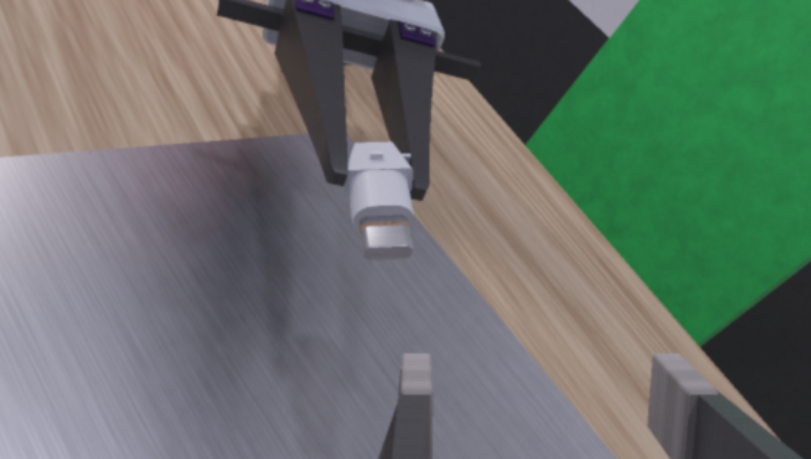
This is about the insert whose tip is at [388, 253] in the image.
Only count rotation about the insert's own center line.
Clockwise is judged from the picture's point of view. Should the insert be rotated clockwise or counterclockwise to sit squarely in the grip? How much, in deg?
Clockwise, 16 degrees
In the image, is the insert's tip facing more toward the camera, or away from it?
Toward
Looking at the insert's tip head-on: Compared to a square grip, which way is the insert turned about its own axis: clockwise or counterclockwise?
Counterclockwise
